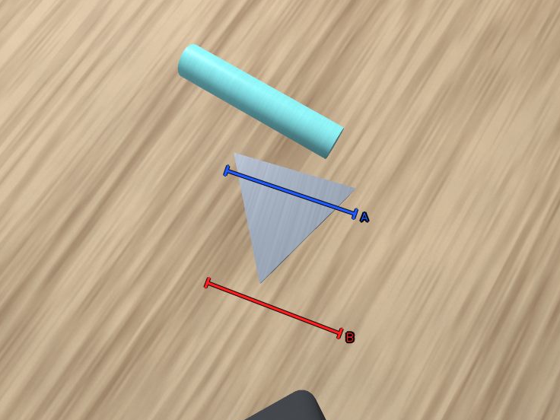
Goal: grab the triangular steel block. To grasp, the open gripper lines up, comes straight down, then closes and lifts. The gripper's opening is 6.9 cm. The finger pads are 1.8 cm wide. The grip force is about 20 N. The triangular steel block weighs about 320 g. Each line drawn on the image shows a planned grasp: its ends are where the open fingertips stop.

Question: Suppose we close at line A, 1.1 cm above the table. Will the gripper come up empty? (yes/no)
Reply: no
